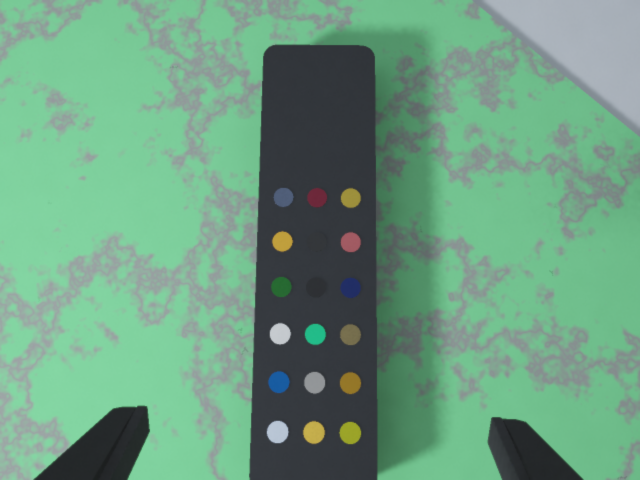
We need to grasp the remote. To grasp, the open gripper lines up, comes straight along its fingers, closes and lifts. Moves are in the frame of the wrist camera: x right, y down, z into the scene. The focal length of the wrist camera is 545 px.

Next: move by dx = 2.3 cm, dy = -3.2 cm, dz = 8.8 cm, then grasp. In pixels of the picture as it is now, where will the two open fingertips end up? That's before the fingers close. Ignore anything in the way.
[286, 253] and [476, 259]

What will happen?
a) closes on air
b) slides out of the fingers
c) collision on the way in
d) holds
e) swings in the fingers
c
